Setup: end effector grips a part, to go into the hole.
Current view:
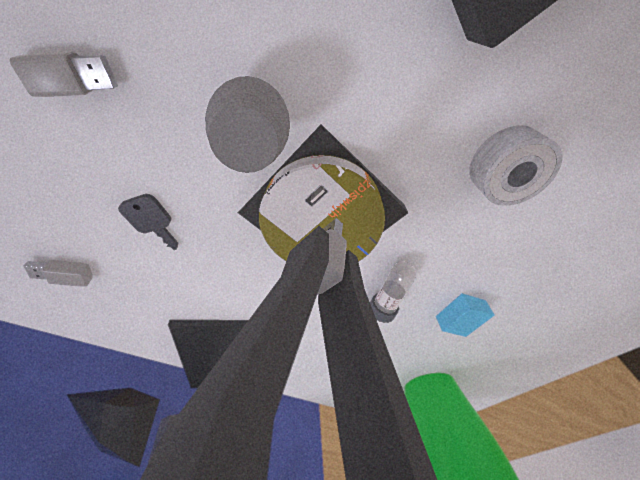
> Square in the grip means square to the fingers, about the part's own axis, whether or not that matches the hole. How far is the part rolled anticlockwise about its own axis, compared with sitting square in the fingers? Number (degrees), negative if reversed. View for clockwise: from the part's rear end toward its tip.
0
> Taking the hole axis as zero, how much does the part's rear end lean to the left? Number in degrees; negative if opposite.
+5
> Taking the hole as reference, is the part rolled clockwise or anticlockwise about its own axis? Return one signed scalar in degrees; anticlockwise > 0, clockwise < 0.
+1
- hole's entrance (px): [316, 196]
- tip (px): [330, 228]
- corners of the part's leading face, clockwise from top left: [317, 232], [336, 217], [343, 223], [324, 238]
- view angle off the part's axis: 35°
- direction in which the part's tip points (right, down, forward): [0.12, -0.59, 0.80]
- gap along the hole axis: 30.1 mm
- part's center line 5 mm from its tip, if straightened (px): [330, 234]
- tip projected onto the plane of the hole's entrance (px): [330, 197]
